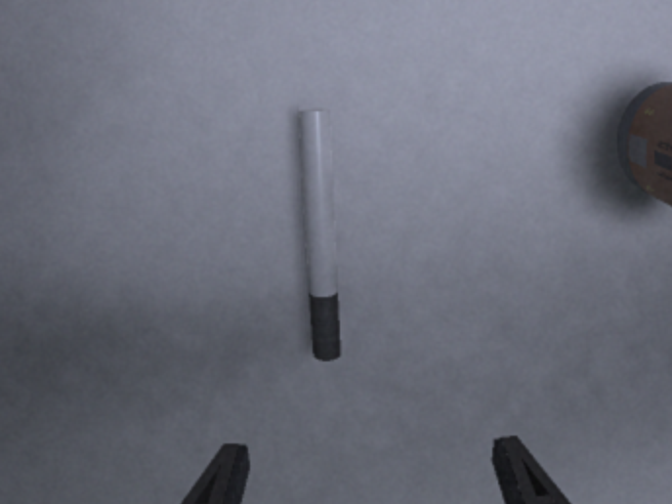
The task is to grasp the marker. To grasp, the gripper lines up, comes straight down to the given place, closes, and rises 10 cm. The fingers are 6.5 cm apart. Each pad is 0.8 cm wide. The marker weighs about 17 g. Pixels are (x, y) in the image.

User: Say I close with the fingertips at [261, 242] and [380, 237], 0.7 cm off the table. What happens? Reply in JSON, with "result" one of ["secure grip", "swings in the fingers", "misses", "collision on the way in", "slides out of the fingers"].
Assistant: {"result": "secure grip"}
